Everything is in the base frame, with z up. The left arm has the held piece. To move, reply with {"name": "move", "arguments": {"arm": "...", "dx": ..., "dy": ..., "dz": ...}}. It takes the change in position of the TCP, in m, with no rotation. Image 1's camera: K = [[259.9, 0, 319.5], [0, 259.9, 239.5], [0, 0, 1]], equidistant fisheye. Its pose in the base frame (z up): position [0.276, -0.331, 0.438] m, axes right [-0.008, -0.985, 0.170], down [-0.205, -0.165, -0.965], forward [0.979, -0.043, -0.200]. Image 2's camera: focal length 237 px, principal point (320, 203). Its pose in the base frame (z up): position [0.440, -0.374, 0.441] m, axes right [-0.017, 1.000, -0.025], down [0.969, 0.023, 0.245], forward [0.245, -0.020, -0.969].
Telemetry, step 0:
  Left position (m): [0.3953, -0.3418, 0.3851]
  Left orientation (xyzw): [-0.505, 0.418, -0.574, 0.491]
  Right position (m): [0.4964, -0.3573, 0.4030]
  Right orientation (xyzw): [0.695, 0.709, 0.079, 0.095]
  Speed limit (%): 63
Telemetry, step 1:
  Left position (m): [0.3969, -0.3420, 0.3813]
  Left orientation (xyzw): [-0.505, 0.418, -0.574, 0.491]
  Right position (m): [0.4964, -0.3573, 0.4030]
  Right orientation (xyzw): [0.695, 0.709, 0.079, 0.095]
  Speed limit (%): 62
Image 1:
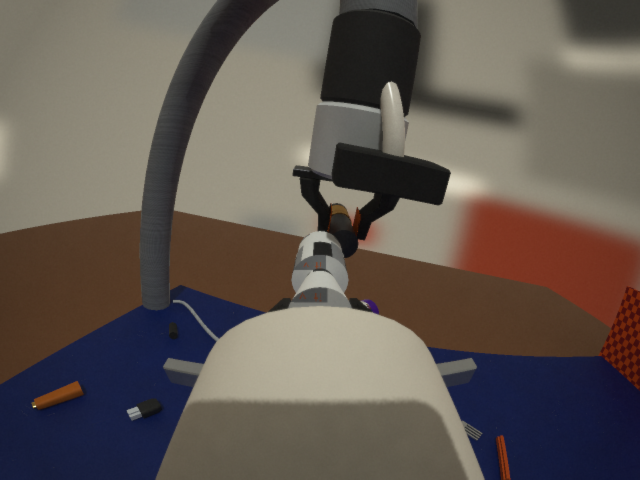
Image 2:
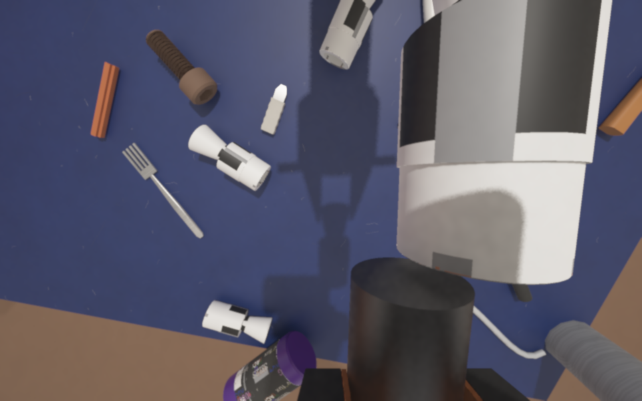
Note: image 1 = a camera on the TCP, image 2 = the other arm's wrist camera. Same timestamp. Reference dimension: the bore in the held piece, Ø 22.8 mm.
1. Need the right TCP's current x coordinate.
0.4964 m
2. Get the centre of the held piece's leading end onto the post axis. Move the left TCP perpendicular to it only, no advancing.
{"name": "move", "arguments": {"arm": "left", "dx": -0.0009, "dy": -0.0165, "dz": 0.0076}}
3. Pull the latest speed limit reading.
62%
